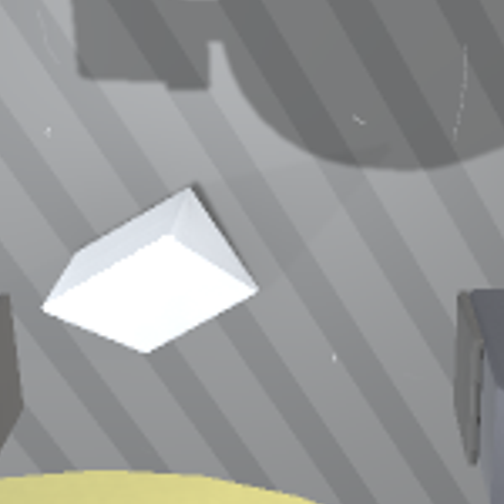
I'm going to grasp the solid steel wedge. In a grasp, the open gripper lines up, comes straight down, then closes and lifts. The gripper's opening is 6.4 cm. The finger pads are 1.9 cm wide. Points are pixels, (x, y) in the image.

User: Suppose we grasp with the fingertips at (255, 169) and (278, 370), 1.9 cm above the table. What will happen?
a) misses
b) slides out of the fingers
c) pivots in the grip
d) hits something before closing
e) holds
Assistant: a
